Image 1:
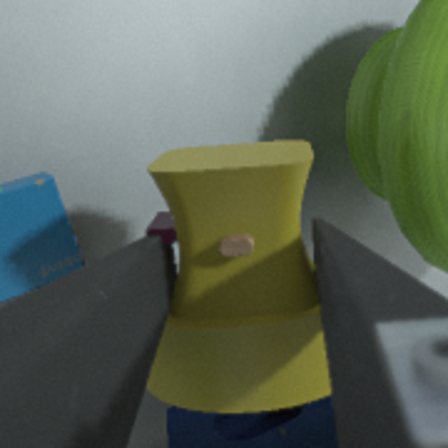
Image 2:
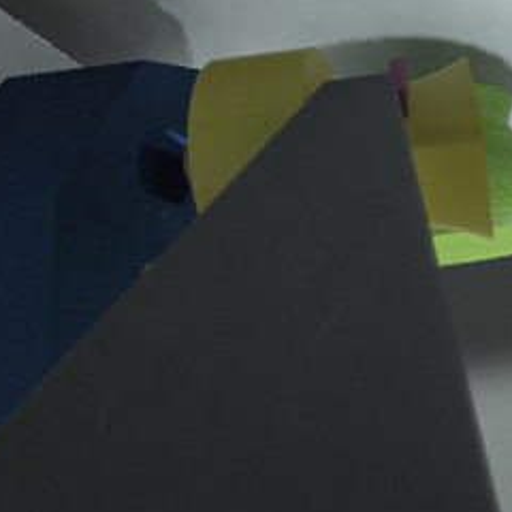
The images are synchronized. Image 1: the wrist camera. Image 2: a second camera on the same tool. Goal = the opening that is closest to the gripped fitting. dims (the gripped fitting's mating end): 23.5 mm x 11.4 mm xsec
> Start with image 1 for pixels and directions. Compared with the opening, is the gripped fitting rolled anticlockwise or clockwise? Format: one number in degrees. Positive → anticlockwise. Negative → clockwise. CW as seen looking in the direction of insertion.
-35

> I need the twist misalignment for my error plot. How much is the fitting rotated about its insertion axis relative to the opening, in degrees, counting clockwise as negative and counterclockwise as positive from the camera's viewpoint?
-35°

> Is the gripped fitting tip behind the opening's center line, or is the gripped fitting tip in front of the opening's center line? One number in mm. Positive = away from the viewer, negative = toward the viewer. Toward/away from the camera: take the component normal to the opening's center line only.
-6

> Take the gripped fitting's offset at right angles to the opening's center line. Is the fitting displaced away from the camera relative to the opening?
No

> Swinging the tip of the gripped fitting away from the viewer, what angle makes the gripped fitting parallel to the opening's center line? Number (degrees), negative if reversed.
-2

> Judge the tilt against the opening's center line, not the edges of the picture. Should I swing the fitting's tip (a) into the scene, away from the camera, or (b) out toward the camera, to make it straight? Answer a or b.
b

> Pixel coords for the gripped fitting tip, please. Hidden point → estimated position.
[258, 394]

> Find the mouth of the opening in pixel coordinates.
[260, 413]

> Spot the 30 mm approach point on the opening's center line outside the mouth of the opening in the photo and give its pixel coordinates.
[253, 318]

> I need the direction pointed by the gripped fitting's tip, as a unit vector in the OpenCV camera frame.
[0.06, 0.94, 0.33]

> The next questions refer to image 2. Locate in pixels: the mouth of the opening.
[171, 165]

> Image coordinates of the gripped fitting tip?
[203, 178]

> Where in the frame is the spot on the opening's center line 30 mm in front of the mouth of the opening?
[291, 150]

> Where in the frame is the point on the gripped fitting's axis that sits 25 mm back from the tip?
[307, 165]

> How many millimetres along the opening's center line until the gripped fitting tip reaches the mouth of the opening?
10 mm

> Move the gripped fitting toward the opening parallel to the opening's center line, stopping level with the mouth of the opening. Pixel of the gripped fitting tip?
[160, 184]

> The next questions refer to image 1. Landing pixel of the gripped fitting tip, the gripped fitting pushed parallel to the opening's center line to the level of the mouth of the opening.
[260, 426]

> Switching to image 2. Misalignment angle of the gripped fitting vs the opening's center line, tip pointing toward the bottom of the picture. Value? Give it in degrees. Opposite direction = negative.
0
